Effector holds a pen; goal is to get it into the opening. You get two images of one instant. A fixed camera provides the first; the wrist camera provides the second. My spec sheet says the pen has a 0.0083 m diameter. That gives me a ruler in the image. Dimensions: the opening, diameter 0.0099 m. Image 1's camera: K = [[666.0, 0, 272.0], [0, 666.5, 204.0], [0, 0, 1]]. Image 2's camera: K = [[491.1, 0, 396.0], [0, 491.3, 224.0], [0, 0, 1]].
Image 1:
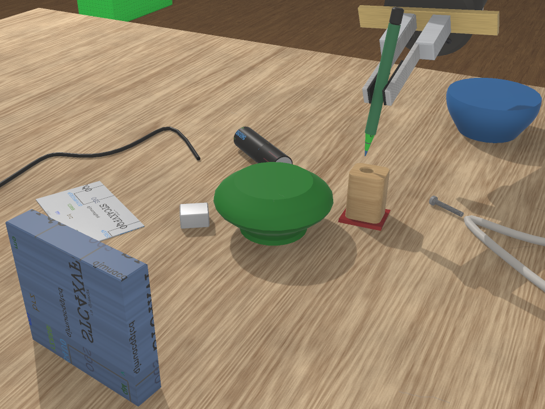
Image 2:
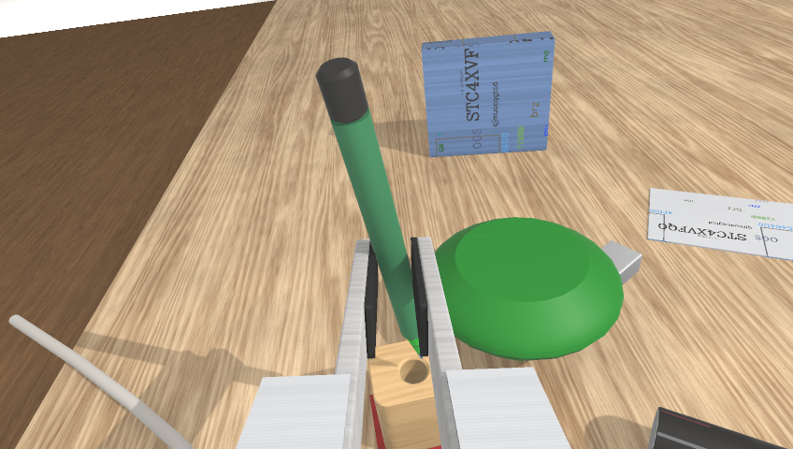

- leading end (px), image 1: (365, 155)
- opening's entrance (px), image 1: (367, 169)
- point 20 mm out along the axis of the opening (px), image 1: (369, 144)
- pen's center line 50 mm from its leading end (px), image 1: (379, 91)
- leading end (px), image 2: (421, 357)
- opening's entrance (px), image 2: (413, 369)
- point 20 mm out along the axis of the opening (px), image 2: (408, 335)
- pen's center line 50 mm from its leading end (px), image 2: (394, 263)
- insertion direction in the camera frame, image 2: [0.10, 0.76, 0.64]
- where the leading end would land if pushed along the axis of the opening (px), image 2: (423, 373)
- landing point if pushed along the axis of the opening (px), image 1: (363, 168)
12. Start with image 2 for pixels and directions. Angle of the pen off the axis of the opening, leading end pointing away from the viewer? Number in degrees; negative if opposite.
4.3
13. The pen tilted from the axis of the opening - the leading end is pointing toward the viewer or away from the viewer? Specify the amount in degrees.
away, 4.3°
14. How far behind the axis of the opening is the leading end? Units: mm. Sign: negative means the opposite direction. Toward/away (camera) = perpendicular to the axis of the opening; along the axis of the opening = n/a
-2
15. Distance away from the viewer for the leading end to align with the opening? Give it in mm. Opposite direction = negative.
2
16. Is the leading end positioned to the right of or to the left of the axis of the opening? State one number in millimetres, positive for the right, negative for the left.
3
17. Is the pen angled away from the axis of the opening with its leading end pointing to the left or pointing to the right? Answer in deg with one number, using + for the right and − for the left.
5.5
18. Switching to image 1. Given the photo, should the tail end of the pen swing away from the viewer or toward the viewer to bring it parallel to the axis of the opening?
toward
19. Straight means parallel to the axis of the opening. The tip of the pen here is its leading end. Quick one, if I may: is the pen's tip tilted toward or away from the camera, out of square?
Toward
